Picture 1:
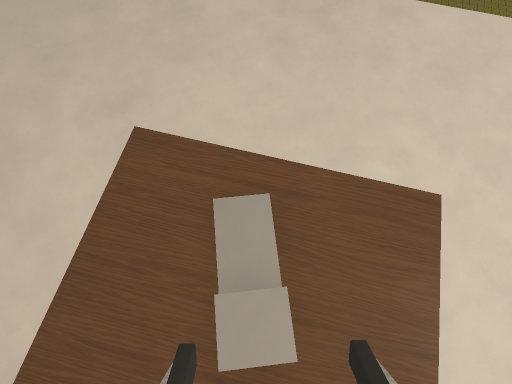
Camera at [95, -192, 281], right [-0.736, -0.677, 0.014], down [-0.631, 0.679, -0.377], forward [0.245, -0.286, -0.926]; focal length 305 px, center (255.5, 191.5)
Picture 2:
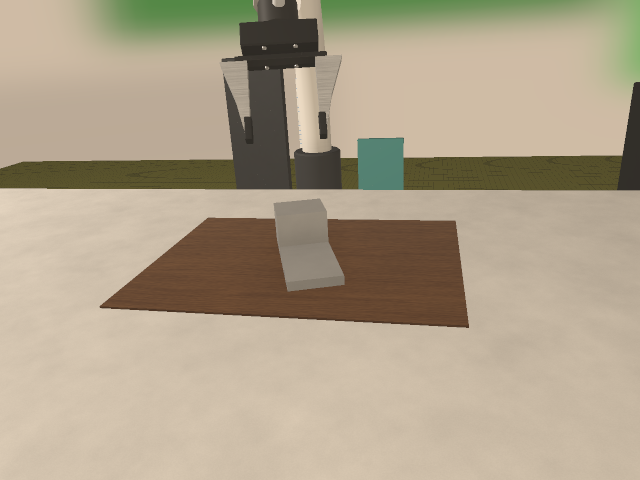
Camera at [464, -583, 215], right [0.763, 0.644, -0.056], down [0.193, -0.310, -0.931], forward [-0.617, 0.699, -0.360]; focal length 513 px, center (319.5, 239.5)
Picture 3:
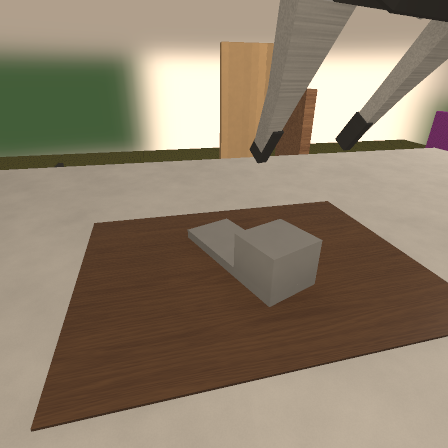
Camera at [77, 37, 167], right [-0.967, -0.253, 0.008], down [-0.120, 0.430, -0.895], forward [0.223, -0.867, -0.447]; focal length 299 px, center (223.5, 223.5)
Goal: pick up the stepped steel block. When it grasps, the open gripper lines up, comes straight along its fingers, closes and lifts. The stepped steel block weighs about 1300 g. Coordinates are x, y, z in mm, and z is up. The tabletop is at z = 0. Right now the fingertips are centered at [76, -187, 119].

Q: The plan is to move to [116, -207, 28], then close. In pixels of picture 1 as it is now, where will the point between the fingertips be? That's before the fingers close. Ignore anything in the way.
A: [243, 282]

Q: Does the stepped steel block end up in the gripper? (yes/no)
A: yes

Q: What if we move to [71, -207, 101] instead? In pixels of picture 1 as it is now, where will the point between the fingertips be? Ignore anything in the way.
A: [302, 325]
